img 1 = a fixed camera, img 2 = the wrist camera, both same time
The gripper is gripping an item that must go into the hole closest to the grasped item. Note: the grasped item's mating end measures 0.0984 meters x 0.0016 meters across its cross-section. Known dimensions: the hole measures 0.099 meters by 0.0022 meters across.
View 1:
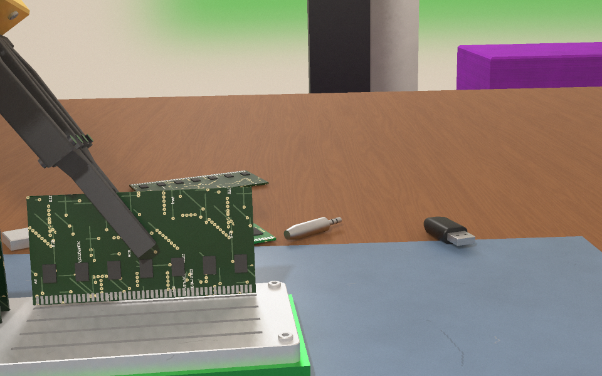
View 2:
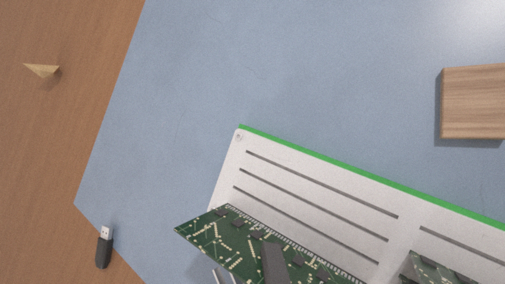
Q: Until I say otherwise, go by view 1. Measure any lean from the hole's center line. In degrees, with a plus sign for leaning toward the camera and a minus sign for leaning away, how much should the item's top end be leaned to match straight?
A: +10°
